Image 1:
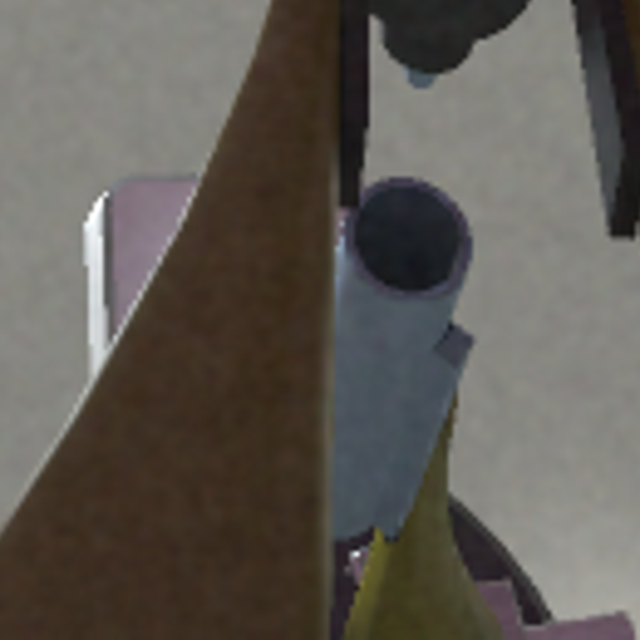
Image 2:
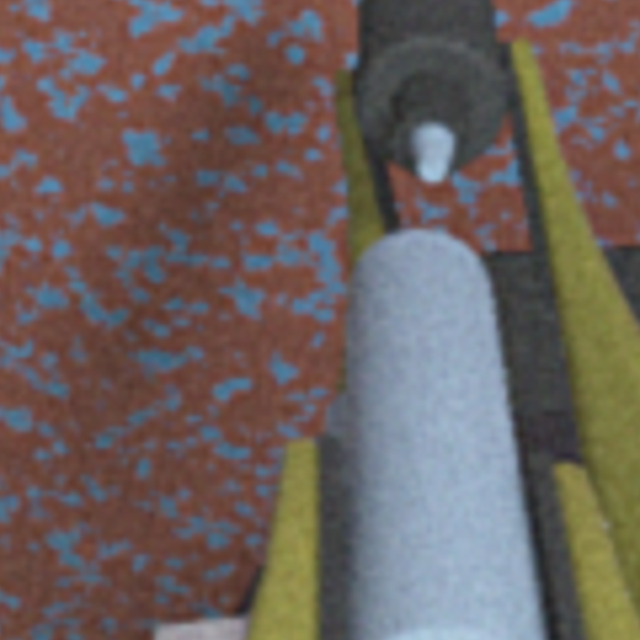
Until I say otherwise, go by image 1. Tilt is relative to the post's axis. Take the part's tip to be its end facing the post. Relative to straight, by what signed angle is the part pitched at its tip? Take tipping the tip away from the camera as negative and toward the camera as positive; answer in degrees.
+7°
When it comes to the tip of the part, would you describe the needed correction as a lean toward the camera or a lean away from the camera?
Away
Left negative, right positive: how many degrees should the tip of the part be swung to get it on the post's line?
-3°
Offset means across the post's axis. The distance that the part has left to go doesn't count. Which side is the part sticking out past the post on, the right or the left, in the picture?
right
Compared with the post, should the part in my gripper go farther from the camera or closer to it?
It should go closer to the camera.
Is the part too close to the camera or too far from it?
Too far
